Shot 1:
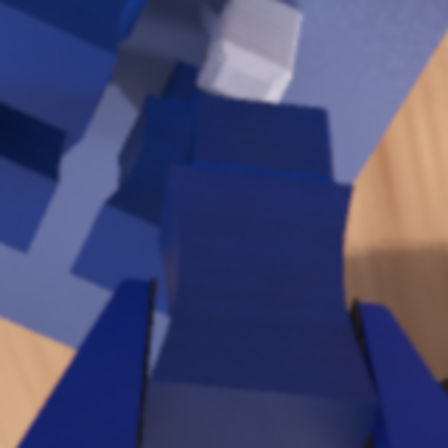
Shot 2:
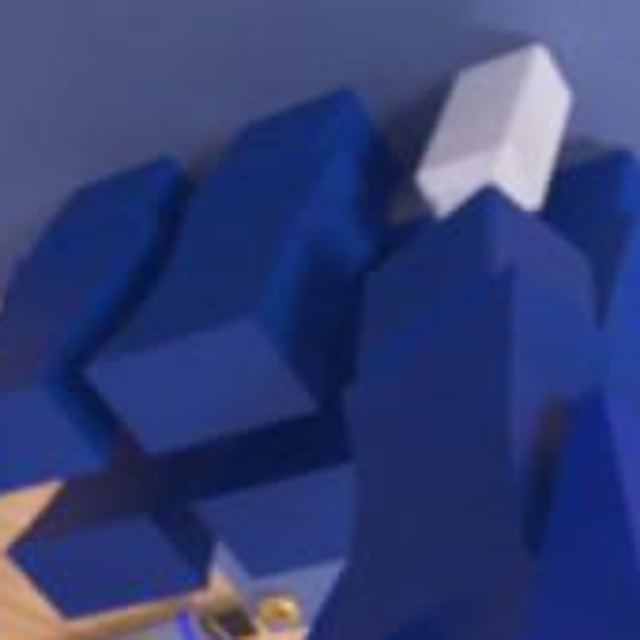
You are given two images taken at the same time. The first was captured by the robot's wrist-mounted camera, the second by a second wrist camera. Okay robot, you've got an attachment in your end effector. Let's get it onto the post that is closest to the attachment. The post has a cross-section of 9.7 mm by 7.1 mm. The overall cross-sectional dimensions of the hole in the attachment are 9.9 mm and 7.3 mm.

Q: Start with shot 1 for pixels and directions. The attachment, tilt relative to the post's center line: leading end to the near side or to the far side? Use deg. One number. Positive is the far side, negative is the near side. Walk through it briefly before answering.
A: If it were straight, the attachment would be seen about 31° from end-on
It's seen about 40° from end-on
Its rear end leans 40 - 31 = 9° to the far side, so its leading end points to the near side
Answer: -9

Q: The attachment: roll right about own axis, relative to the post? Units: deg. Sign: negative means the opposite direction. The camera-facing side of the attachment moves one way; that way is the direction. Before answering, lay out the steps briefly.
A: Across its leading end, its midline runs from (187,134) to (320,149)
Matched to the post, that would run from (192,120) to (314,163)
So it's rolled about 16° left
Answer: -16

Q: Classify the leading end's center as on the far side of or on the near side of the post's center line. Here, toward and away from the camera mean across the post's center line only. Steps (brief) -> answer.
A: Shot 1: leading end at (254,141), post at (242,86)
Shot 2: leading end at (477,269), post at (473,202)
Let g be the gap along the axis, d the offset away from shot 1's camera, and s the offset to the right in shot 1
s ≈ 2.7 mm
In shot 1 it looks 5.6 mm out along the axis: 0.47 g + 0.88 d - 0.02 s = 5.6
In shot 2 it looks 2.1 mm across the axis (right is positive): 0.85 d + 0.53 s = 2.1
Solving: g = 10.6 mm, d = 0.8 mm
Answer: Far side

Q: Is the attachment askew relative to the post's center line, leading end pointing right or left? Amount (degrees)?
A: Left, 8°
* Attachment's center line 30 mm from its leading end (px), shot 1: (254,363)
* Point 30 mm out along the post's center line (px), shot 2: (388,447)
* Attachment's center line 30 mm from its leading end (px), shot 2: (474,567)
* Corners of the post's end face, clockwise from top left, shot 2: (423,193), (498,168), (524,212), (450,236)
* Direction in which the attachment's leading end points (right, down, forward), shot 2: [0.00, -0.58, 0.82]
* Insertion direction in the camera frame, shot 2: [0.19, -0.55, 0.81]
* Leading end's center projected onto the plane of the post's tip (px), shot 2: (502,194)
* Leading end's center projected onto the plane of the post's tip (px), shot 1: (263,96)
